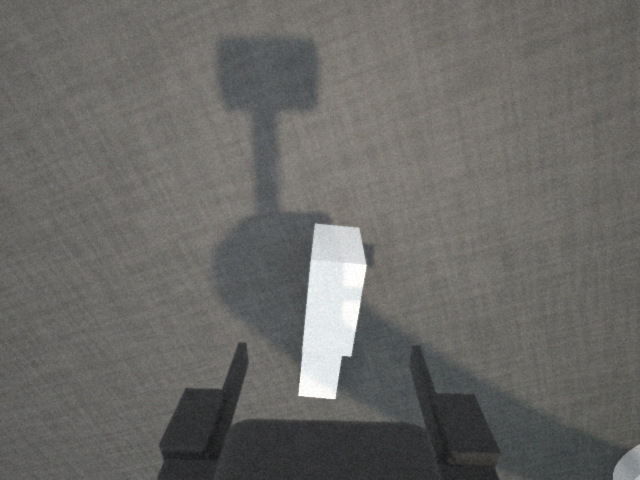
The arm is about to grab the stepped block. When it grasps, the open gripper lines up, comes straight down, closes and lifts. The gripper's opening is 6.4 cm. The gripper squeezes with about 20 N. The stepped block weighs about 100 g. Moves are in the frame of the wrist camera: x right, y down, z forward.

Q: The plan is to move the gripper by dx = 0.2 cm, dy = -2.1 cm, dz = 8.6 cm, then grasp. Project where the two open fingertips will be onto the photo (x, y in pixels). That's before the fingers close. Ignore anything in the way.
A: [278, 277] and [379, 278]

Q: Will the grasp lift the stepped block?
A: Yes

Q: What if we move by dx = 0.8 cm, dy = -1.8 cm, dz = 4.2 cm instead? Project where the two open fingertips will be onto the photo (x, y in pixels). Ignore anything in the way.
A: [280, 292] and [406, 293]

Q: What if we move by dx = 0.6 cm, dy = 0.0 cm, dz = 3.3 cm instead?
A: [274, 331] and [406, 333]

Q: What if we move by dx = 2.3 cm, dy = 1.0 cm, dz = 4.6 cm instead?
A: [309, 342] and [432, 344]

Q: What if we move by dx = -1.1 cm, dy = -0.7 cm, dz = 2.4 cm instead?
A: [234, 321] and [373, 323]
